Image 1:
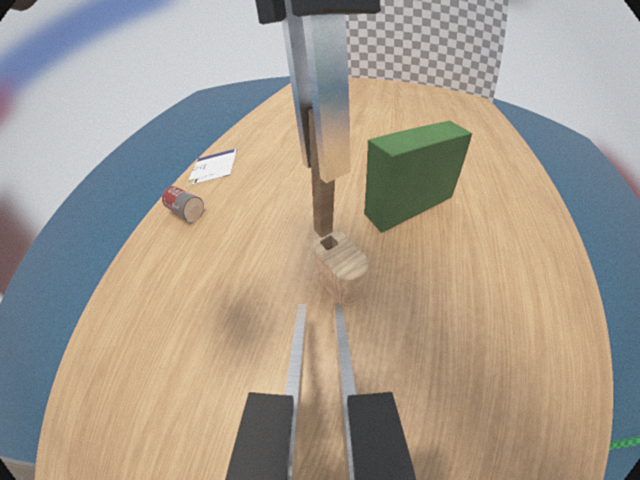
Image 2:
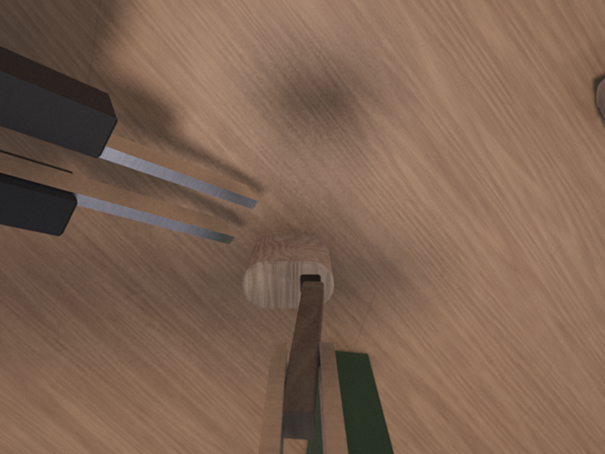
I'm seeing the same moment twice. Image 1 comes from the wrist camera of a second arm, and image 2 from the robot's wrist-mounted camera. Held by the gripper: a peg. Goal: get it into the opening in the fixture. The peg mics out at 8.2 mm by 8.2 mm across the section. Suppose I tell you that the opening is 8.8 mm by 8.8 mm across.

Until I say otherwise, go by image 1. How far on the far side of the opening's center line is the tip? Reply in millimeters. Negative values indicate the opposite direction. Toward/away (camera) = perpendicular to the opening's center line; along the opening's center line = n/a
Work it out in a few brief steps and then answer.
Image 1: tip at (323, 230), opening at (329, 242)
Image 2: tip at (313, 291), opening at (310, 284)
Let g be the gap along the axis, d the offset away from image 1's camera, and s the offset to the right in image 1
s ≈ -2.7 mm
In image 1 it looks 7.1 mm out along the axis: 0.62 g + 0.78 d + 0.01 s = 7.1
In image 2 it looks 1.1 mm across the axis (right is positive): 0.84 d - 0.54 s = 1.1
Solving: g = 12.0 mm, d = -0.4 mm
=> -0.4
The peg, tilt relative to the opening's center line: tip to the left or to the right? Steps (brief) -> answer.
Tip at (323, 230)
30 mm back along its center line: (323, 189)
If it were straight, that would be at (318, 187)
The difference has a component of 4.7 px to the right
At about 2.18 px/mm, that's 4.7 / 2.18 = 2.2 mm
Its back end leans asin(2.2 / 30) = 4° that way, so its tip points to the left
=> Left
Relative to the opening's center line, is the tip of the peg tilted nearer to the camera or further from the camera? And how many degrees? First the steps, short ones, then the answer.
If it were straight, the peg would be seen about 41° from end-on
It's seen about 38° from end-on
Its back end leans 41 - 38 = 3° nearer to the camera, so its tip points further from the camera
=> 3 degrees further
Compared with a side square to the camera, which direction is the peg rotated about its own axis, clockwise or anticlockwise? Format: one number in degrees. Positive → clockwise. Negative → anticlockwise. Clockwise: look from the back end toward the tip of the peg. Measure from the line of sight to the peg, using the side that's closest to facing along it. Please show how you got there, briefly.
Across its tip, its midline runs from (317, 233) to (329, 226)
Square to the camera, that would run from (315, 230) to (330, 230)
So it's rolled about 35° anticlockwise
=> -35
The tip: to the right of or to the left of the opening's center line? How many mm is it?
2.7 mm left
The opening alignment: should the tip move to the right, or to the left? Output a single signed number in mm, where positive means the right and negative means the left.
2.7
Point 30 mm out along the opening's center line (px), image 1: (325, 205)
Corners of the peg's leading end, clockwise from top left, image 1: (312, 228), (325, 222), (333, 231), (321, 238)
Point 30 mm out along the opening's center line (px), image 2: (311, 319)
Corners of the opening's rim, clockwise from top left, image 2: (299, 274), (320, 274), (320, 293), (299, 294)
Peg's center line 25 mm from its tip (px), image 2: (309, 325)
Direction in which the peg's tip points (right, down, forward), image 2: [0.08, -0.31, 0.95]
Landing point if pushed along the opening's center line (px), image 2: (312, 278)
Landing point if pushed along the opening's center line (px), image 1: (324, 243)
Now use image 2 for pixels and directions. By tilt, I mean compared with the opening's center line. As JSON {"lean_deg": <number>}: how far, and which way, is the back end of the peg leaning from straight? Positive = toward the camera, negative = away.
{"lean_deg": -2}
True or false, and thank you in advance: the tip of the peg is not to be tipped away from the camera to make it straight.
False
